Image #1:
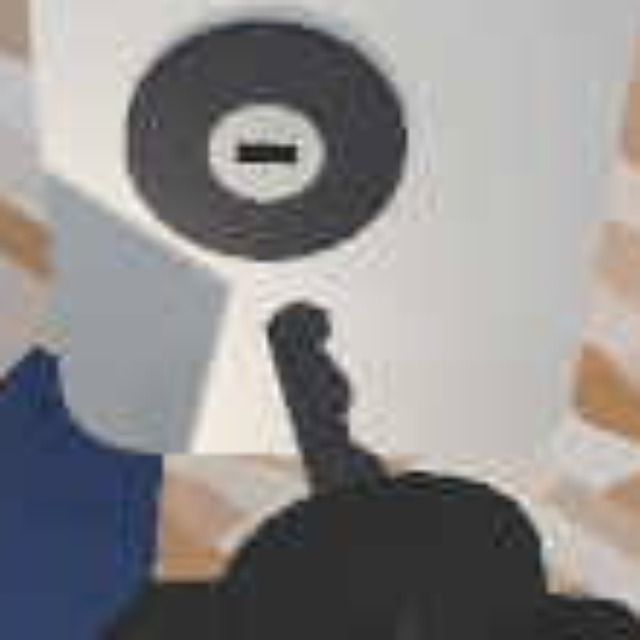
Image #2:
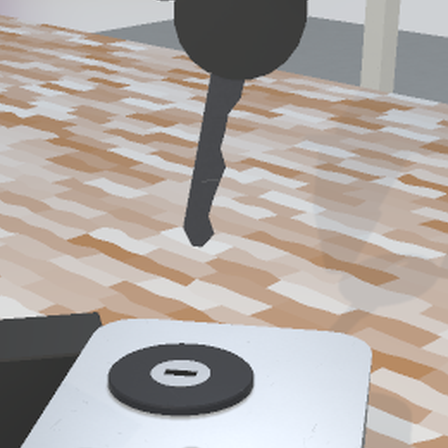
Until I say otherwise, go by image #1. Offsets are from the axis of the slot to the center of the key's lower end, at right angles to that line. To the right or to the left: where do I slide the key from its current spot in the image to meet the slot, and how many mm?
To the left, 3 mm

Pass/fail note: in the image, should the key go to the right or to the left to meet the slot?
To the left

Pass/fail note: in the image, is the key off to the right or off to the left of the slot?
Off to the right

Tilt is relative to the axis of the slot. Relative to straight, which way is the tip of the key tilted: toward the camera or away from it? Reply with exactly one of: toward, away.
away

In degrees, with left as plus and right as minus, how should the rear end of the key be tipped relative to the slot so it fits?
+9°

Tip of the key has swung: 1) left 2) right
1

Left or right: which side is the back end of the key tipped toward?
Right

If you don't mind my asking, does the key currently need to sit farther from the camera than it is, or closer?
farther
